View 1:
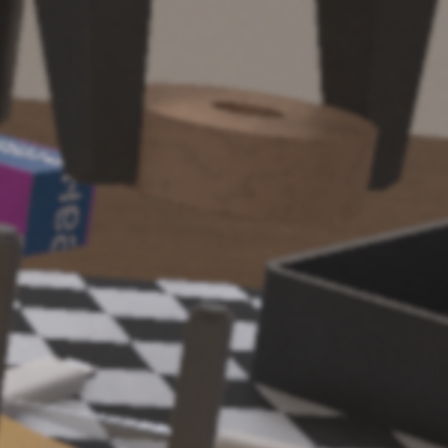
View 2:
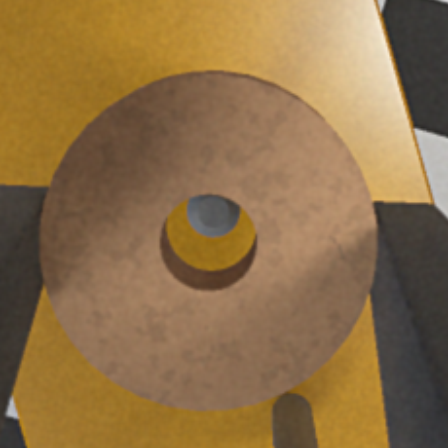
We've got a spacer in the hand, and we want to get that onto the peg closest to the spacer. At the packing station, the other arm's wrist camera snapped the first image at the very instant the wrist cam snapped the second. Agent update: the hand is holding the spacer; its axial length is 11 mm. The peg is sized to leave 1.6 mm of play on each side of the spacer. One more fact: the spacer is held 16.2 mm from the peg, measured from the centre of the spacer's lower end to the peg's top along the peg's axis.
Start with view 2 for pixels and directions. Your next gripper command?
It's lined up and straight, so push it straight on.
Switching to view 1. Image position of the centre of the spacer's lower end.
(234, 189)
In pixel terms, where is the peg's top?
(212, 306)
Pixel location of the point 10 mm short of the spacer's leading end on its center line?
(246, 113)
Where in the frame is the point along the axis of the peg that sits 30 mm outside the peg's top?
(248, 82)
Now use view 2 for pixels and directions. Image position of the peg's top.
(213, 212)
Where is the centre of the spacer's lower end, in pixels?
(211, 225)
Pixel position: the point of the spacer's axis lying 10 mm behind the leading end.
(208, 241)
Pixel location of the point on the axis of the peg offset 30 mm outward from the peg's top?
(205, 259)
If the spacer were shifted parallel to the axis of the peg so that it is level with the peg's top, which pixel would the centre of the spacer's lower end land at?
(215, 203)
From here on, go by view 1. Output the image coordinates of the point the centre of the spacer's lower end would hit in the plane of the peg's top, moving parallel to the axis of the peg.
(215, 308)
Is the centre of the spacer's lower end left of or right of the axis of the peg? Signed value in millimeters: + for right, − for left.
0.4
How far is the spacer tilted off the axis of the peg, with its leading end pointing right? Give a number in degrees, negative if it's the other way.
0
